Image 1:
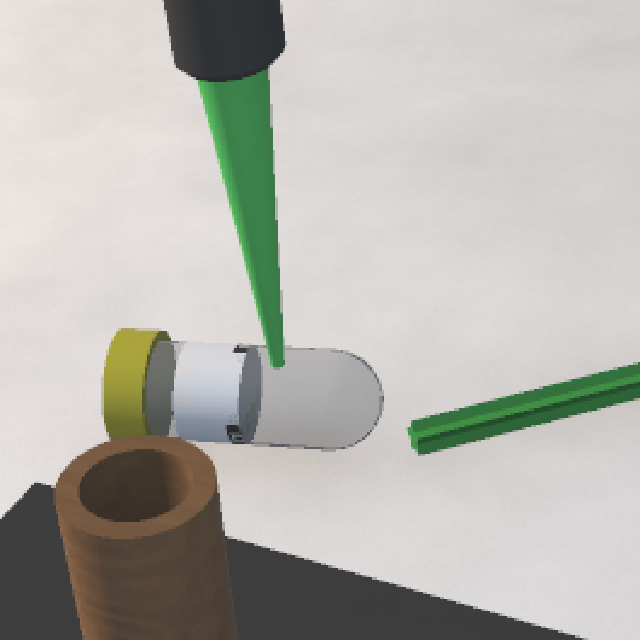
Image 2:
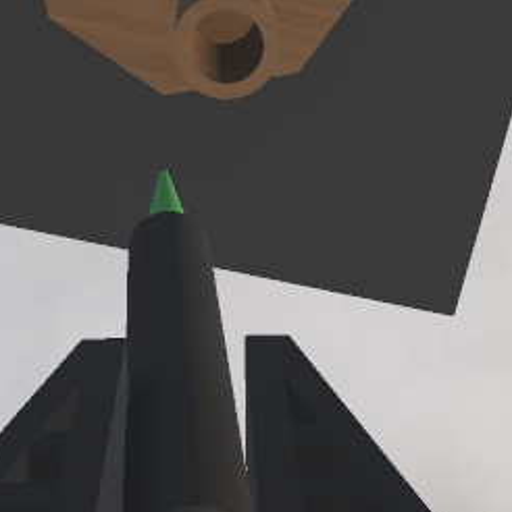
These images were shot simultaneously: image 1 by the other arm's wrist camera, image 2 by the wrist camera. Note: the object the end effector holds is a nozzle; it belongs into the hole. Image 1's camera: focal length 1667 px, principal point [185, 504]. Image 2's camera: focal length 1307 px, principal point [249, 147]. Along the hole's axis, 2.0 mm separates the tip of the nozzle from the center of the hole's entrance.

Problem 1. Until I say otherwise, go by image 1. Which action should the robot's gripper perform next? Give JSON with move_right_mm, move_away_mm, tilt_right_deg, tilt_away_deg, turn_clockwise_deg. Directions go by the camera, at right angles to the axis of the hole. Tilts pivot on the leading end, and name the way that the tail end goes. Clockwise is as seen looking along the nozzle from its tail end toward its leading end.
{"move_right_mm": -17.4, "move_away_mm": -16.0, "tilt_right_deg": 3, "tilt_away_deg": -1, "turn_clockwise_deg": 0}
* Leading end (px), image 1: [277, 364]
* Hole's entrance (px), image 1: [135, 484]
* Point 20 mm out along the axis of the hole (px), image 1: [109, 329]
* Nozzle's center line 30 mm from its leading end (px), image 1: [240, 124]
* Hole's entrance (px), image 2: [226, 46]
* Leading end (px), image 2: [163, 174]
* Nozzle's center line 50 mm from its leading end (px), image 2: [171, 280]
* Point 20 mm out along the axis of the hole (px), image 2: [228, 71]
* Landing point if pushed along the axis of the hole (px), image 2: [163, 170]
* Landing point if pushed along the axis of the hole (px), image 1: [279, 378]
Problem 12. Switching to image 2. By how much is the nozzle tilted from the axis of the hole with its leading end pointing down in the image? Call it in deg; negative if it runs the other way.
0
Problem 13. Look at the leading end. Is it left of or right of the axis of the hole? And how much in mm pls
Left, 10.6 mm
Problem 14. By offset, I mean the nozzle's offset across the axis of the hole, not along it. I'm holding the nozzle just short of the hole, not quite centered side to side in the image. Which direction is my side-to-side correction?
Rightward.
